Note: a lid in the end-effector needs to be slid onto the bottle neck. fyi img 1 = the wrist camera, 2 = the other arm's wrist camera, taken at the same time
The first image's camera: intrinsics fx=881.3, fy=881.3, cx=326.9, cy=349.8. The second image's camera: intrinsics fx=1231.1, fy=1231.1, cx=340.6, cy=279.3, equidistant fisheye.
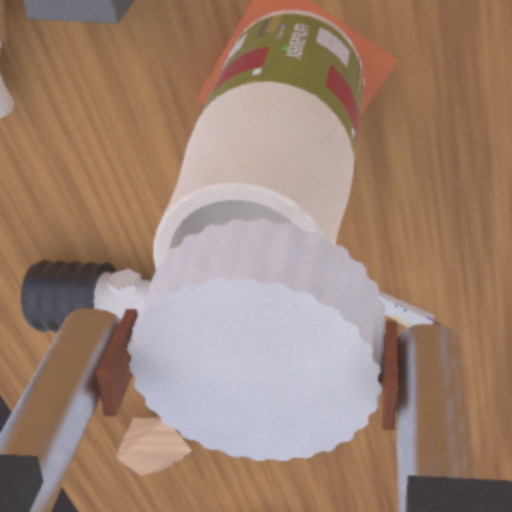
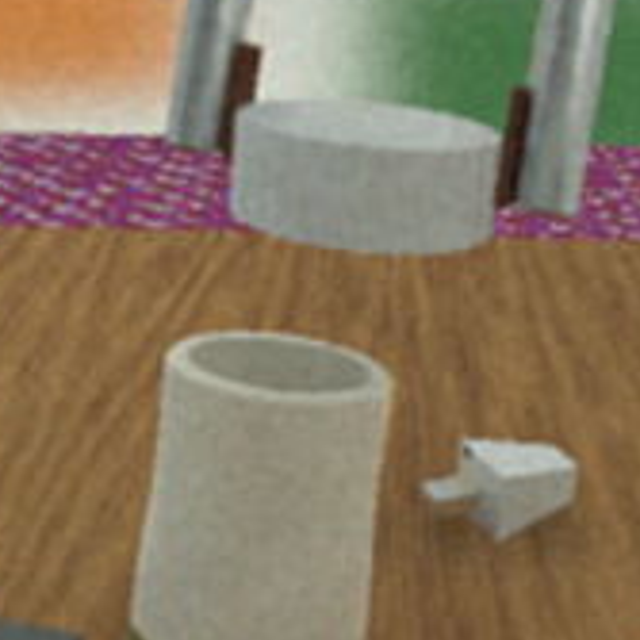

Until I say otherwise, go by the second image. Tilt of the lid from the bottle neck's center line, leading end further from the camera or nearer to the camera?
further
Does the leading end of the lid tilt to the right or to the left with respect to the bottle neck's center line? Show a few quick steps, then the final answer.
Leading end at (360, 216)
10 mm back along its center line: (366, 163)
If it were straight, that would be at (368, 162)
The difference has a component of 2.1 px to the left
At about 5.55 px/mm, that's 2.1 / 5.55 = 0.4 mm
Its back end leans asin(0.4 / 10) = 2° that way, so its leading end points to the right
So: right
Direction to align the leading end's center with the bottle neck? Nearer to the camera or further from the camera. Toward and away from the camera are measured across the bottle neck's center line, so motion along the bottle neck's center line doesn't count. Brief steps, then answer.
The second image: leading end at (360, 216), bottle neck at (280, 363)
The first image: leading end at (267, 317), bottle neck at (241, 266)
Let g be the gap along the axis, d the offset away from the second image's camera, and s the offset to the right in the second image
s ≈ 11.0 mm
In the second image it looks 28.2 mm out along the axis: 0.96 g + 0.28 d - 0.01 s = 28.2
In the first image it looks 8.4 mm out along the axis: 0.56 g - 0.74 d - 0.38 s = 8.4
Solving: g = 28.2 mm, d = 4.4 mm
So: nearer
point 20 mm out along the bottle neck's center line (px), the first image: (227, 316)
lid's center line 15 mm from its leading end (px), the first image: (255, 369)
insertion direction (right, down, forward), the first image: [0.08, -0.61, 0.79]
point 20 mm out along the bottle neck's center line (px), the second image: (293, 257)
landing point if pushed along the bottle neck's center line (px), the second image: (340, 364)
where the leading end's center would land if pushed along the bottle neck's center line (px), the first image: (284, 244)
